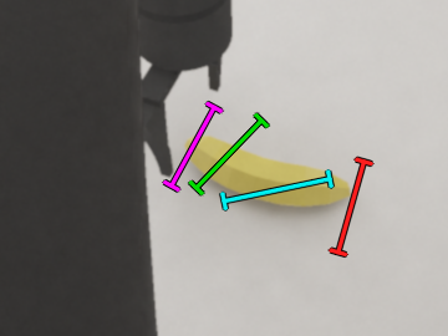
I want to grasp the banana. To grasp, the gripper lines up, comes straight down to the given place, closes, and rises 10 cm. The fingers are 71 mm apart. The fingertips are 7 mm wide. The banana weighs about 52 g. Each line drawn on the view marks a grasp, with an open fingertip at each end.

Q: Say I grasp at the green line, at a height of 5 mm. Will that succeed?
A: Yes.
